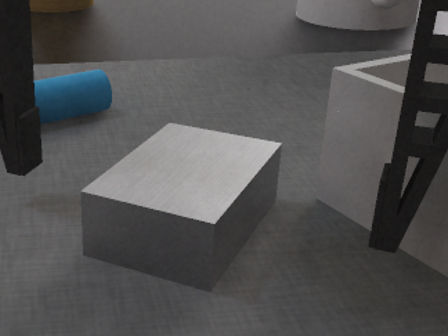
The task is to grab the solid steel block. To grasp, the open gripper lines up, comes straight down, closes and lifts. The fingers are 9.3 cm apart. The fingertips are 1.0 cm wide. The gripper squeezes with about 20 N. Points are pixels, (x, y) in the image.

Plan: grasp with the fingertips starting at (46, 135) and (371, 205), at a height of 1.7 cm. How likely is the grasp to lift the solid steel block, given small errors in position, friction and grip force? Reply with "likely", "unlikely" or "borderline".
borderline
